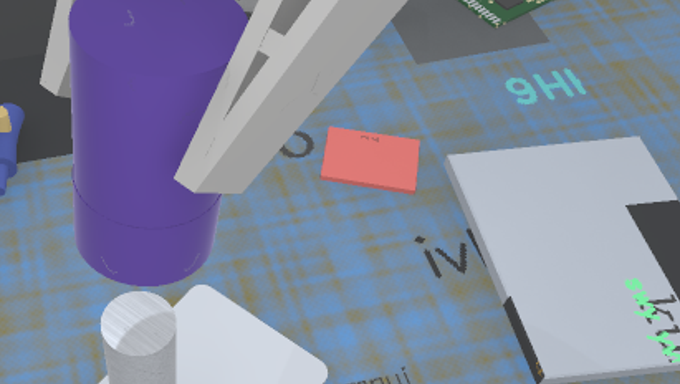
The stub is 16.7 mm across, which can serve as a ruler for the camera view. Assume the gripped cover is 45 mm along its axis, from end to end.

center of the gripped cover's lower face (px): (144, 232)
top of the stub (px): (138, 322)
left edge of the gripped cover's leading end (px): (74, 233)
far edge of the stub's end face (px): (136, 291)

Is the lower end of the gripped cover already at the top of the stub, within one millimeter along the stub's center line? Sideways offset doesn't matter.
no
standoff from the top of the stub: 29.7 mm
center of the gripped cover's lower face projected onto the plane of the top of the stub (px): (148, 315)

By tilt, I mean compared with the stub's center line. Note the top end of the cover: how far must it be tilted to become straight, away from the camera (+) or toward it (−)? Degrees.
-5°

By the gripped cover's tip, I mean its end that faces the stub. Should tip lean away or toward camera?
away

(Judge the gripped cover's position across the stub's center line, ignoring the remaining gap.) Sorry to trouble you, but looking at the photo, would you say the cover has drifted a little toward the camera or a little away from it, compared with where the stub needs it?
away

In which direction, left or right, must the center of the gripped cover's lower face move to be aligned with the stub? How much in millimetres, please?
left, 2.3 mm

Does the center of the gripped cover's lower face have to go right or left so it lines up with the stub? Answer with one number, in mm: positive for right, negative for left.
-2.3
